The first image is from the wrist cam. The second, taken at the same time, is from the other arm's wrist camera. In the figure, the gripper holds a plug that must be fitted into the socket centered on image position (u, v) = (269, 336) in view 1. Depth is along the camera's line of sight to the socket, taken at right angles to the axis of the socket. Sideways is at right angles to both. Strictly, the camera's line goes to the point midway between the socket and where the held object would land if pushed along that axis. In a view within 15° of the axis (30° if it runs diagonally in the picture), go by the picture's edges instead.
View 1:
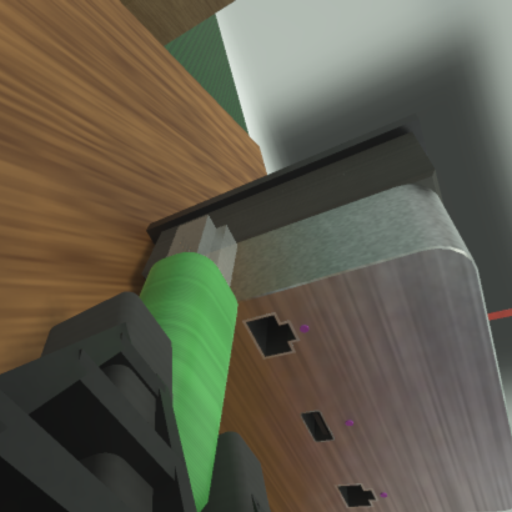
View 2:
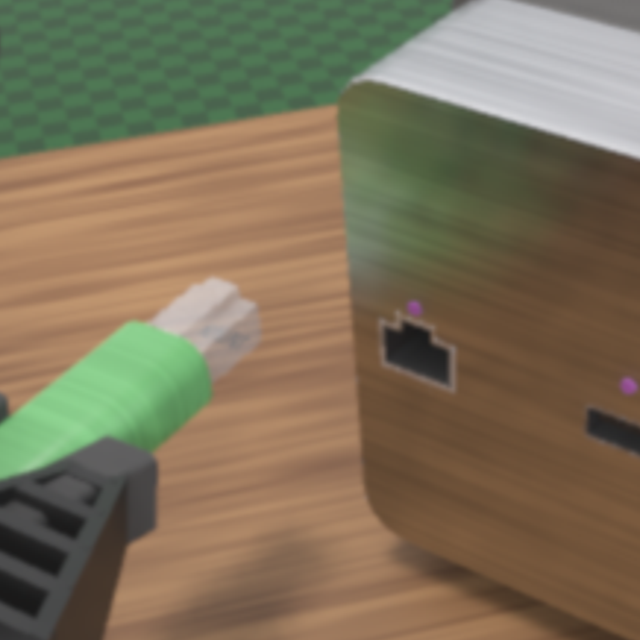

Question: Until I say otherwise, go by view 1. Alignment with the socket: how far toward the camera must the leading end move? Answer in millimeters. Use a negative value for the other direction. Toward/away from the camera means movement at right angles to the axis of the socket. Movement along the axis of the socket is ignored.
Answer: -26.5

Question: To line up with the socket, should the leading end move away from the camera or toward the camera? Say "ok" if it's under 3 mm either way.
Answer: Away

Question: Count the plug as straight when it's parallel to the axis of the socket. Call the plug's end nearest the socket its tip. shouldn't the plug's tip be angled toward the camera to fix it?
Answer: no

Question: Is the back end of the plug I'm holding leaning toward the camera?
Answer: No.
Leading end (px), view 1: (207, 243)
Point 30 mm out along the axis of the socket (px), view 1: (261, 443)
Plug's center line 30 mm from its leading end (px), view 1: (176, 354)
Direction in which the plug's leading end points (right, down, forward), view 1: [0.22, -0.64, 0.73]
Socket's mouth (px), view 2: (417, 355)
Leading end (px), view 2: (230, 311)
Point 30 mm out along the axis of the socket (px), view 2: (291, 466)
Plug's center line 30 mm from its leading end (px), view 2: (102, 418)
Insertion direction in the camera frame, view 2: [0.56, -0.55, 0.62]
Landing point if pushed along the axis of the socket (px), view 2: (251, 294)
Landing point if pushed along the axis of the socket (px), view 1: (211, 230)

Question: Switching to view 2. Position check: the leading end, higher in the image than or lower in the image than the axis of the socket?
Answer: Higher

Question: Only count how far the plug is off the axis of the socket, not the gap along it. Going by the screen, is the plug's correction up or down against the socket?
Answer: The correction is down on the screen.
